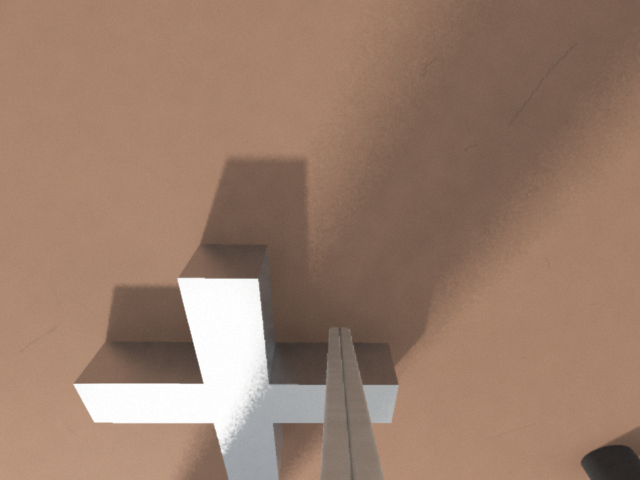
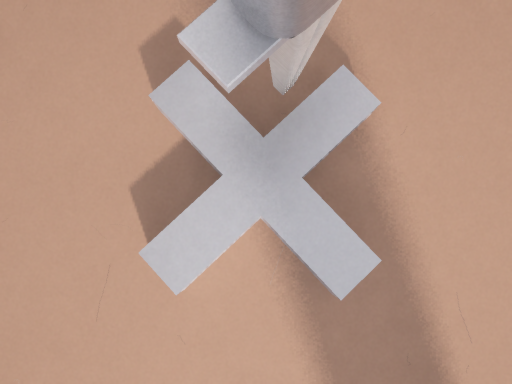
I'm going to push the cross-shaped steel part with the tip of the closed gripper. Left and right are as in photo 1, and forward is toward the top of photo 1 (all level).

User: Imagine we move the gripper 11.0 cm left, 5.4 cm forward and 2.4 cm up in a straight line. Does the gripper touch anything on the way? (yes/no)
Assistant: yes
